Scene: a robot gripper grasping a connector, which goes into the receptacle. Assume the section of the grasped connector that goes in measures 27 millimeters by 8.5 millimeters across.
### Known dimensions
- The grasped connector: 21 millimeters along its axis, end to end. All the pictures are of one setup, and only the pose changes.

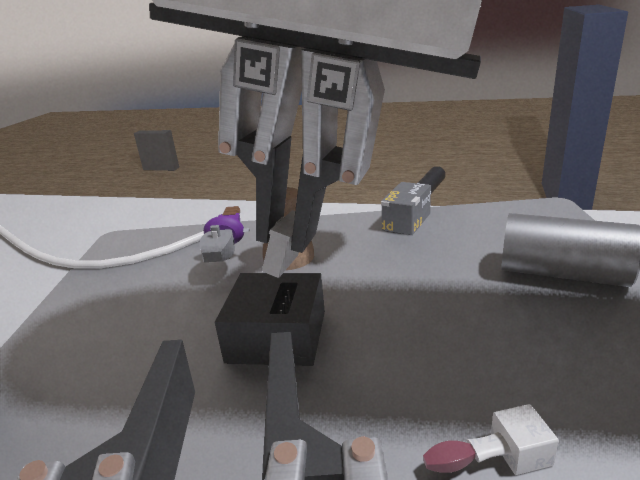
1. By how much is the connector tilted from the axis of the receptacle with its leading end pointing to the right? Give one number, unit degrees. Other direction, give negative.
-20
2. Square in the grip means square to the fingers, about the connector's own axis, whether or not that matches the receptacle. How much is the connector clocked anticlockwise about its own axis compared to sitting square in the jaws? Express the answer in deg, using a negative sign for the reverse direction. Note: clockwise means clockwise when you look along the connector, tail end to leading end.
0
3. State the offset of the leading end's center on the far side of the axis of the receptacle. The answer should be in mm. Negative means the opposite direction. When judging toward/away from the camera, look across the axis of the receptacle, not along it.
-8.6
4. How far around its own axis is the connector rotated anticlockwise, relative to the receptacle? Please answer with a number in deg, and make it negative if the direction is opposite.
-9
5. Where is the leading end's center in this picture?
(280, 263)
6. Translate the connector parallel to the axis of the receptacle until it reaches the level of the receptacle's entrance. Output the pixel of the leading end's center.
(286, 307)

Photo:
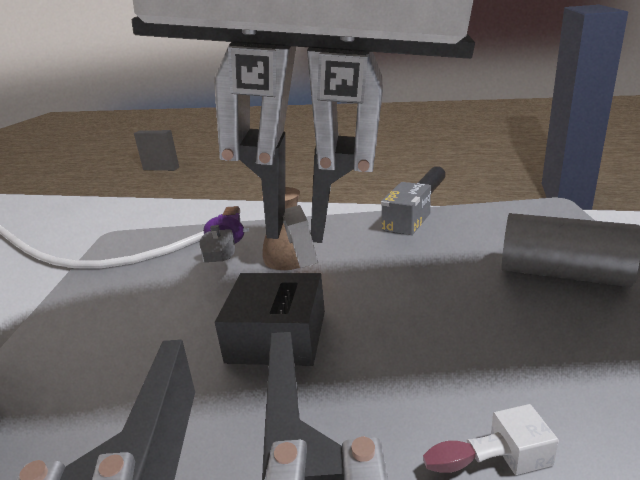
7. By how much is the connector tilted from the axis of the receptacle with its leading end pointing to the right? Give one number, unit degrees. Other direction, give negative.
9
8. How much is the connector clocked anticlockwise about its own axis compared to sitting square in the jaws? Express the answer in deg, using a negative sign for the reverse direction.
14
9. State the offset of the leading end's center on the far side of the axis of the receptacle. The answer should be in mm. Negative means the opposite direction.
-3.6
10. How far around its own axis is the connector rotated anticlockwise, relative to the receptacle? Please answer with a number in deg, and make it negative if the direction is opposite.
18
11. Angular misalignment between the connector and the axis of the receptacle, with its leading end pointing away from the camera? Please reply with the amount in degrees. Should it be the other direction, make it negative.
-8
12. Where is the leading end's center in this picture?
(305, 255)
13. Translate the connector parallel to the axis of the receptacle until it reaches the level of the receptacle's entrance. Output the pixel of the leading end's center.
(310, 298)

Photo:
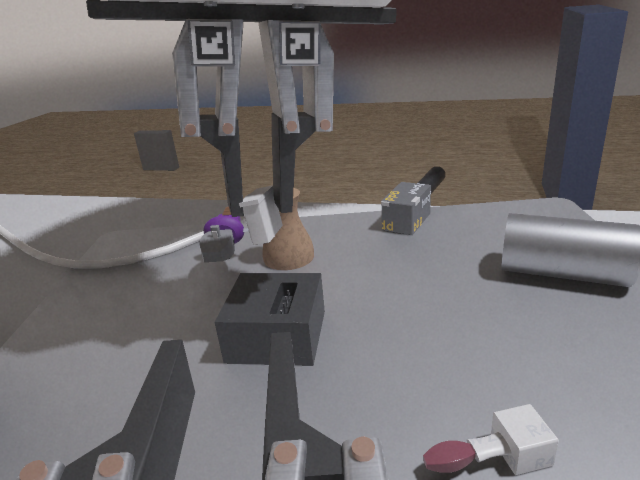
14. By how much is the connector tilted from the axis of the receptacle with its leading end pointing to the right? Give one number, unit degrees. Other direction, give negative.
7
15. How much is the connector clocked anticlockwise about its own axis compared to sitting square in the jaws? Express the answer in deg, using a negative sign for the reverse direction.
-25
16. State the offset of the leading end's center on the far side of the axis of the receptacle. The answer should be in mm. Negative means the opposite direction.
8.3
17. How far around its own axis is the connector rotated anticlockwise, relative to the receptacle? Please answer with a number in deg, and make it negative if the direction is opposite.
0
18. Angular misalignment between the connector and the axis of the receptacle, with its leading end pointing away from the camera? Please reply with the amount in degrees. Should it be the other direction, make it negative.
-11
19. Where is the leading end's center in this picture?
(268, 235)
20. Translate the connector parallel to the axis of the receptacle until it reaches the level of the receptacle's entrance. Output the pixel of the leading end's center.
(276, 289)

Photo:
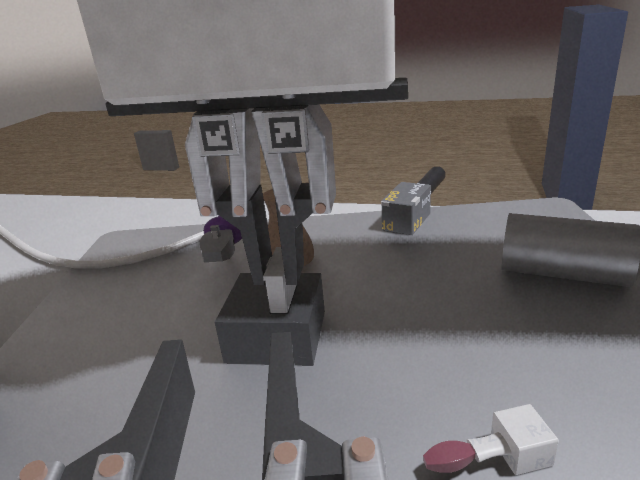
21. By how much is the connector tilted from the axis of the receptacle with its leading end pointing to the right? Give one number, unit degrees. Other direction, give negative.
0
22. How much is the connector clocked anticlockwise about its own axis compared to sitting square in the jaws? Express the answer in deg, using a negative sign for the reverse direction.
0
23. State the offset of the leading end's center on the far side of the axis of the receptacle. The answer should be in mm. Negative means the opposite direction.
0.0
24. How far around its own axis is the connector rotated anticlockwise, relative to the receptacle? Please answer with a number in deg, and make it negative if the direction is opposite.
0
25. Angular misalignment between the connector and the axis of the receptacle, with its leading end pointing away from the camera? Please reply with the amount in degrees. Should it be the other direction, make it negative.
0
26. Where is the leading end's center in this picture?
(284, 297)
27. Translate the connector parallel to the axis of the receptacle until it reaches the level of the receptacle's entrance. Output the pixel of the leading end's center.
(284, 297)

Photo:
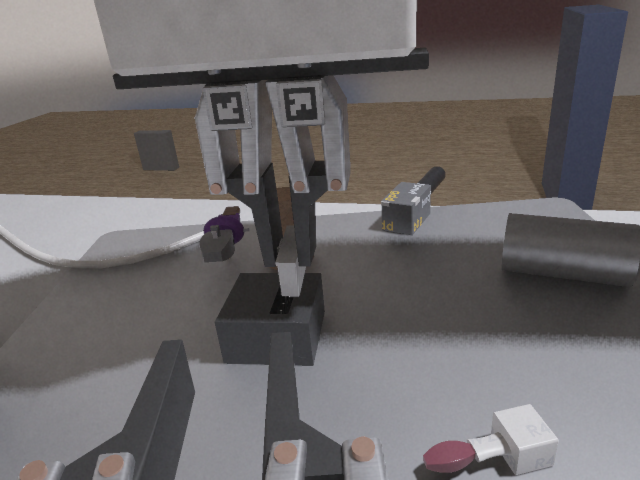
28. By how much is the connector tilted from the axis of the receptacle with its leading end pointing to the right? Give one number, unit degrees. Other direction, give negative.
0
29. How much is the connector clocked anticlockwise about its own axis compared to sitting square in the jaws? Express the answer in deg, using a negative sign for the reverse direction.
0
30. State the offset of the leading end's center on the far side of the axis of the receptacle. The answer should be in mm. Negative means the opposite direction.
-1.0
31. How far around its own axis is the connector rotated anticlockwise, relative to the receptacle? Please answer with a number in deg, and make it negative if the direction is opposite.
0
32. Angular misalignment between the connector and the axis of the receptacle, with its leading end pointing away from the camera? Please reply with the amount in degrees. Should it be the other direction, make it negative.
9
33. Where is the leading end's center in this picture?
(295, 277)
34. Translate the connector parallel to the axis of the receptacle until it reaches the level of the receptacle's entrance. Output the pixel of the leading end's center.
(297, 296)

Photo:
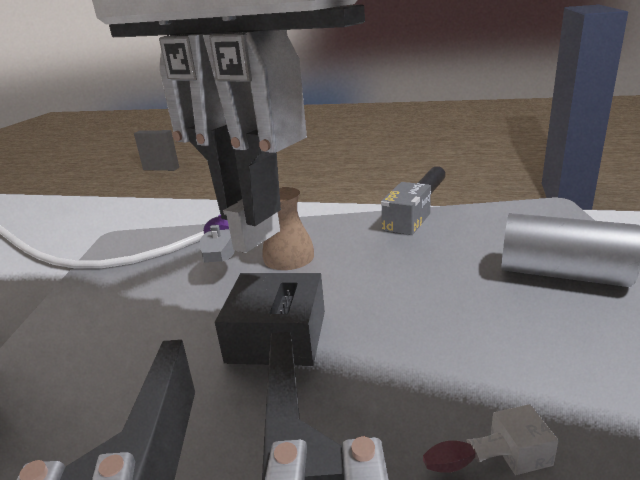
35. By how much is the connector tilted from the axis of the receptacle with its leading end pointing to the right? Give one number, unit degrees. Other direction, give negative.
0
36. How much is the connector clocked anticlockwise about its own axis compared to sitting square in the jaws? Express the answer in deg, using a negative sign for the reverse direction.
0
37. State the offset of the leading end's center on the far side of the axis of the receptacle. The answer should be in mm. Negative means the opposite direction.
11.1
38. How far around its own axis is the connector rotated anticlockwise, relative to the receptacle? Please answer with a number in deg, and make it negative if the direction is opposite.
-25
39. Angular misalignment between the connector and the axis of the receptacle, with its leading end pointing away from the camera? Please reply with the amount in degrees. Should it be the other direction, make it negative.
-2
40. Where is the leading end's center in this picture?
(257, 240)
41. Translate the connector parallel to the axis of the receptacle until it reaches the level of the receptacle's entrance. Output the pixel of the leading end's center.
(265, 288)

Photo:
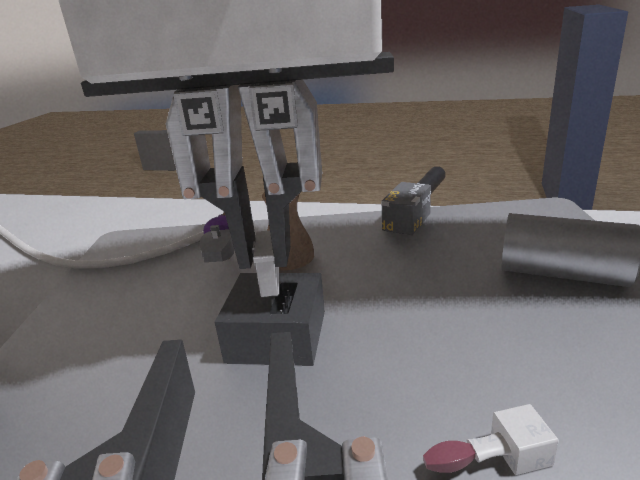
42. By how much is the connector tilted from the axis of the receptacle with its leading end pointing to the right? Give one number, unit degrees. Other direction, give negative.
0
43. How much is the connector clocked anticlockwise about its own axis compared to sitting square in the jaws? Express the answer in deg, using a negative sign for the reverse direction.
7
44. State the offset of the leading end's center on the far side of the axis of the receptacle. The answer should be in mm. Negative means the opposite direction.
1.6
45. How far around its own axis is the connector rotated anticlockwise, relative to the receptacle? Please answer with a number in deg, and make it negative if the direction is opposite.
12
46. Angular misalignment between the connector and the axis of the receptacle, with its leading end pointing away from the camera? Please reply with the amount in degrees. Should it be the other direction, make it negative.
0
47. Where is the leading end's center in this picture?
(270, 281)
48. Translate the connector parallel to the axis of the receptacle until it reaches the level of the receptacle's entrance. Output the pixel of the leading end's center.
(272, 297)

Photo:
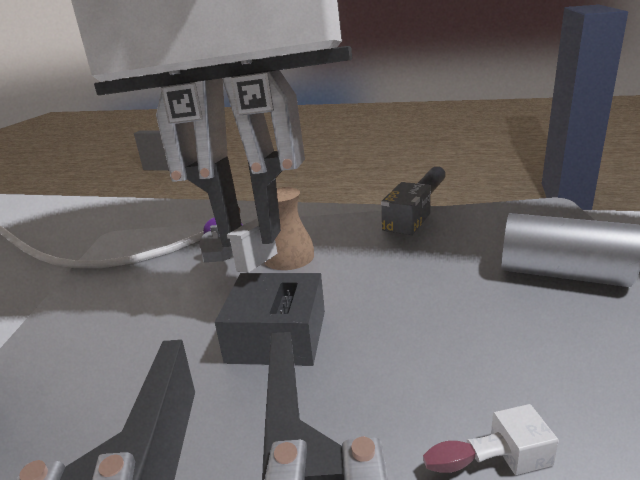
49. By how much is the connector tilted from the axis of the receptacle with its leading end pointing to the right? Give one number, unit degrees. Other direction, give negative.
1
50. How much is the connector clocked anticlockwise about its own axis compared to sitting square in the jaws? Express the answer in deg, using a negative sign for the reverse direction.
-21
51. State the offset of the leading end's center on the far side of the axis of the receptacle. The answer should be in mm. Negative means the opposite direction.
26.9
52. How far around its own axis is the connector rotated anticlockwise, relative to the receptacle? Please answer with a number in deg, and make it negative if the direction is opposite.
-21
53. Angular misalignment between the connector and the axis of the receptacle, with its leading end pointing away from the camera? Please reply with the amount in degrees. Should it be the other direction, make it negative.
-8
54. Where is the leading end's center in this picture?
(257, 262)
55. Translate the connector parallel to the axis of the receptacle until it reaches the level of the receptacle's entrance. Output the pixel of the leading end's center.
(259, 274)
